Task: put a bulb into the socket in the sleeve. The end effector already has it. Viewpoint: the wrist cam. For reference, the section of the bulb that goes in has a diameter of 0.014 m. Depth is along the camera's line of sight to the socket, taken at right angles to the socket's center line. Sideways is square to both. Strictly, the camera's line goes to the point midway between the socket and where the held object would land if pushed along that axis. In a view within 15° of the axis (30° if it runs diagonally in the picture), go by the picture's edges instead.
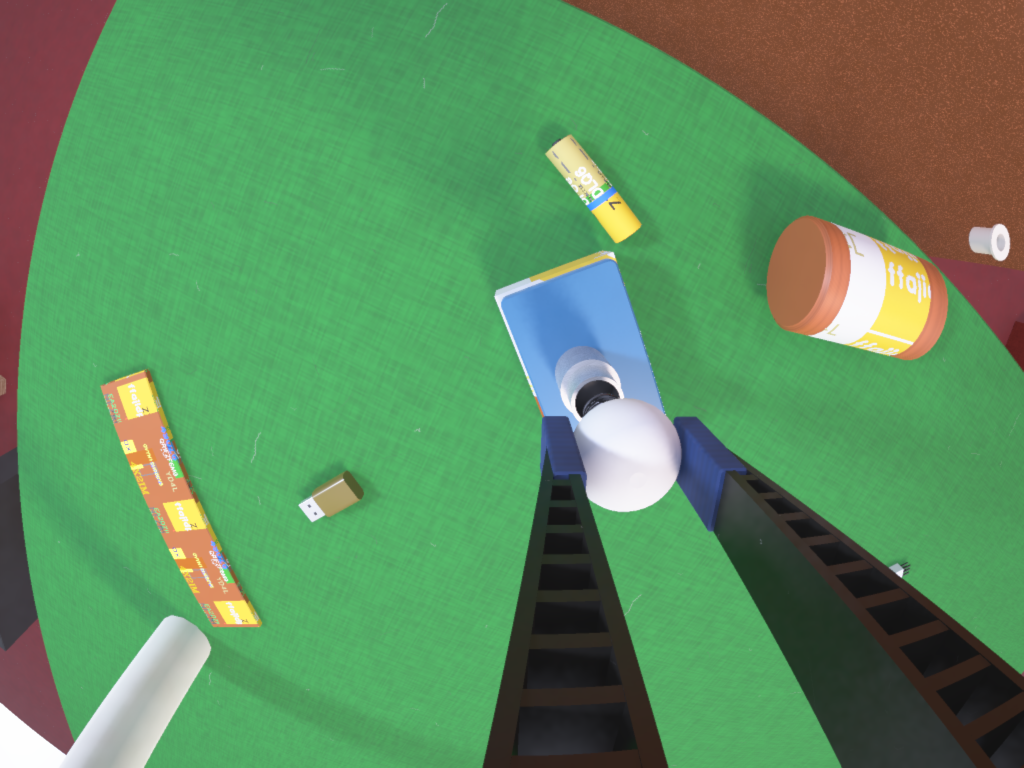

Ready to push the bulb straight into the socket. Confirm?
Yes. It's lined up and straight, so push it straight in.
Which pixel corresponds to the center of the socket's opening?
(597, 402)
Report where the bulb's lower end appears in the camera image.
(603, 413)
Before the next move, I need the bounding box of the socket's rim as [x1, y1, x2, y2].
[574, 380, 620, 424]
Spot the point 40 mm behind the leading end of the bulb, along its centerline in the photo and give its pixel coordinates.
(632, 470)
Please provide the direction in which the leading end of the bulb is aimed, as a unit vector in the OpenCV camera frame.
[-0.01, -0.28, 0.96]
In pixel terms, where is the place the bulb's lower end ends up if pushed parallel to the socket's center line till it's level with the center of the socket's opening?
(597, 402)
